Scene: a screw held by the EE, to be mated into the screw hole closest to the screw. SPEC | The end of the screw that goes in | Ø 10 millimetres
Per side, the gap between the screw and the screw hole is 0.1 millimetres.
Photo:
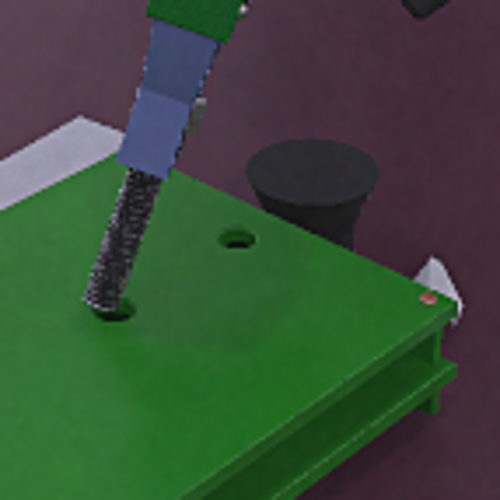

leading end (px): (100, 304)
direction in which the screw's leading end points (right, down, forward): [-0.33, 0.94, 0.07]
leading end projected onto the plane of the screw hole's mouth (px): (100, 311)
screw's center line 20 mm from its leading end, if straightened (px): (97, 236)
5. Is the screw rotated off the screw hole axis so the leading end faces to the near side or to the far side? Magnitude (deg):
16 degrees to the near side
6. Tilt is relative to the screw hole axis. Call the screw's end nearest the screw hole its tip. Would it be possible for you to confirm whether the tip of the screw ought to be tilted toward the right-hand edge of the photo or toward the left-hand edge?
It ought to be tilted toward the right-hand edge.
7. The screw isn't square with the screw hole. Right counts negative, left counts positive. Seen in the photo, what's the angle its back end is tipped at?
-21°
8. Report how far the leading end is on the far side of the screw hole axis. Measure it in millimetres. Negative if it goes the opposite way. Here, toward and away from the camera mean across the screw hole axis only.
-0.9
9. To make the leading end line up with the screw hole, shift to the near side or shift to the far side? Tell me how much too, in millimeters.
0.9 mm to the far side
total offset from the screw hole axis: 3.8 mm
